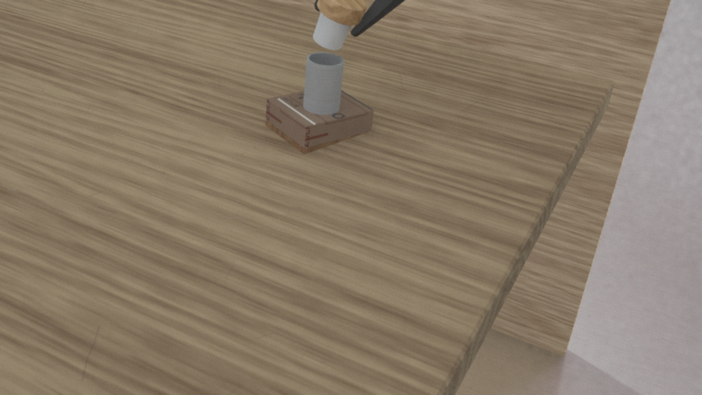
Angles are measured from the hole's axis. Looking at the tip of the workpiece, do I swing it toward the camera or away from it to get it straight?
Toward
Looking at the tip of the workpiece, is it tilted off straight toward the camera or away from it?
Away
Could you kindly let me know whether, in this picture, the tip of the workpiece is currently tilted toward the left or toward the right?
The tip is tilted toward the left.
